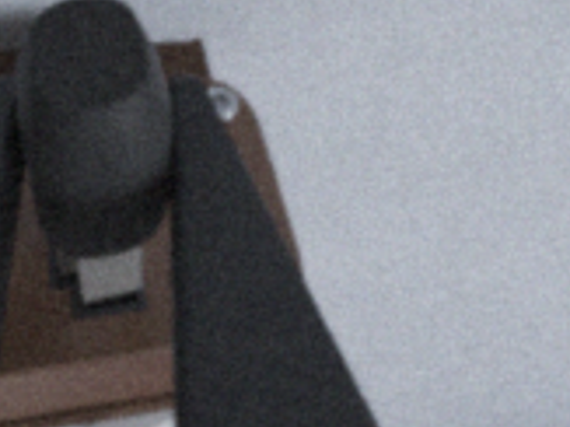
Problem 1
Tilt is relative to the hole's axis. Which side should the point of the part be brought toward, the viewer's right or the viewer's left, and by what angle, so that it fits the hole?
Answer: The viewer's left, 9°
